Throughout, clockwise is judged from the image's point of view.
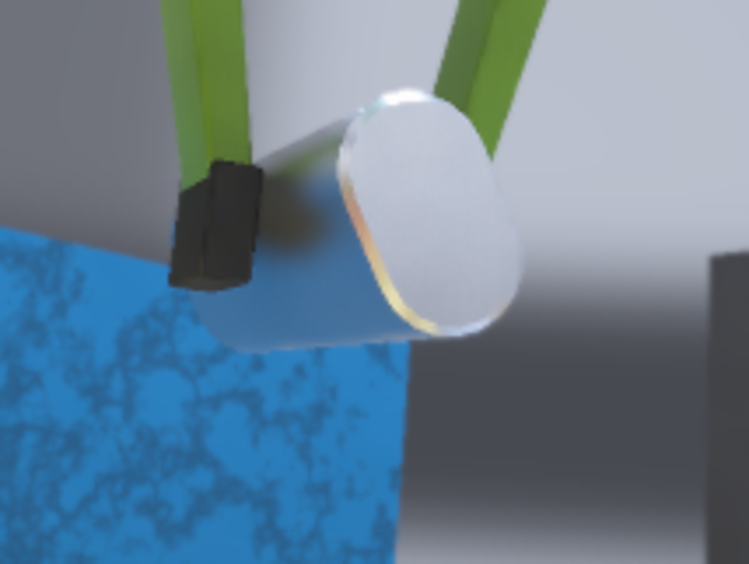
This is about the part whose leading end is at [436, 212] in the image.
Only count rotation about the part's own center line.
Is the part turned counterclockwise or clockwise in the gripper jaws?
counterclockwise
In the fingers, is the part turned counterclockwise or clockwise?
counterclockwise
